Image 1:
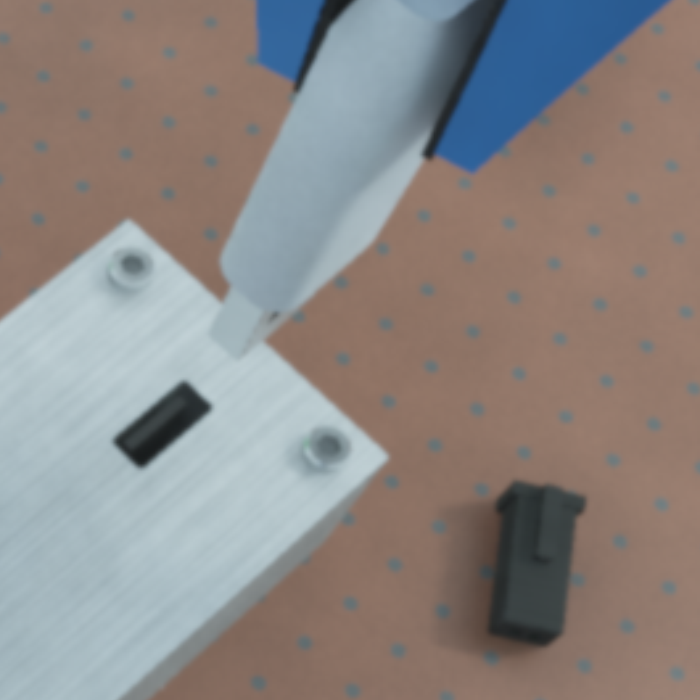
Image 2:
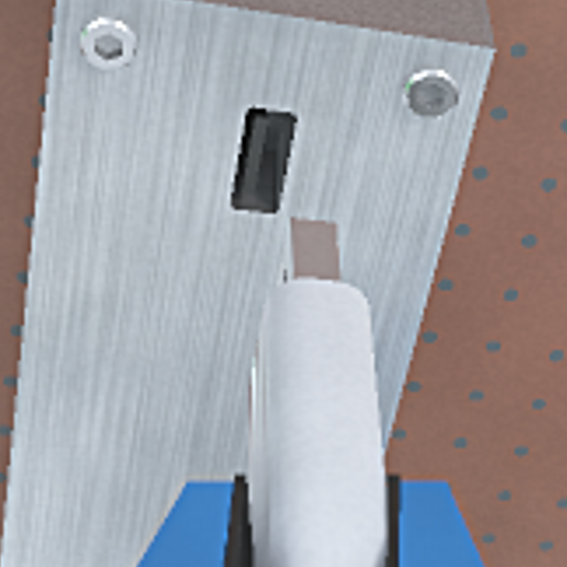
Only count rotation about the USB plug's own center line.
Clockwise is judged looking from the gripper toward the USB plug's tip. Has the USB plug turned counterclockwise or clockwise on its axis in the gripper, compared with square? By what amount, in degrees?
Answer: 12° clockwise
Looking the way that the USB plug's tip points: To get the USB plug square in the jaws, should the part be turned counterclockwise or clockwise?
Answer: counterclockwise
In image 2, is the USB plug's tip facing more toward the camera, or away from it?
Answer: away
